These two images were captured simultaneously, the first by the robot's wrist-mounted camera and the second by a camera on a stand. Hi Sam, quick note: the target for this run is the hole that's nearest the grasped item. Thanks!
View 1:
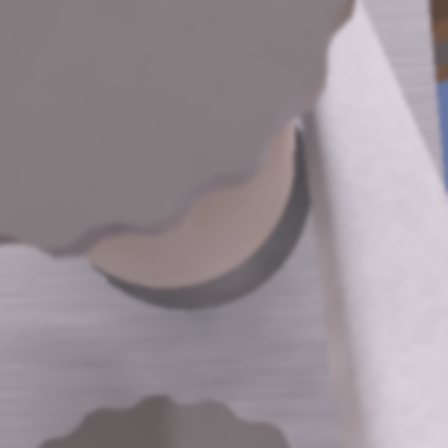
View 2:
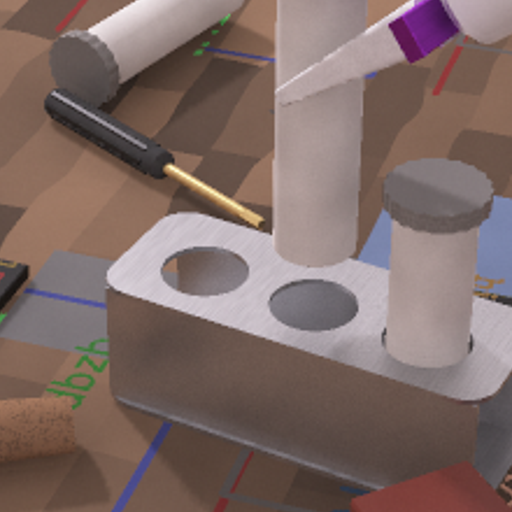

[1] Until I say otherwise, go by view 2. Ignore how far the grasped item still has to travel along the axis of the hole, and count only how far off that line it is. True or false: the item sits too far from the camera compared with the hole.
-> False
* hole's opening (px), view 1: (186, 182)
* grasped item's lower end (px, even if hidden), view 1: (166, 158)
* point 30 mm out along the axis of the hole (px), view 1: (170, 150)
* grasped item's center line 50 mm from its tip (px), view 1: (125, 83)
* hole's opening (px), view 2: (313, 304)
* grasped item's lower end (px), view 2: (314, 246)
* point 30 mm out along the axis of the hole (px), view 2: (316, 228)
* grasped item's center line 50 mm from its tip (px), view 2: (318, 111)
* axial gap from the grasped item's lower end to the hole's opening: 2.4 cm
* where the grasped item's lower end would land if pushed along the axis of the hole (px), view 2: (312, 305)
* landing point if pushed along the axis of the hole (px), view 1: (179, 182)
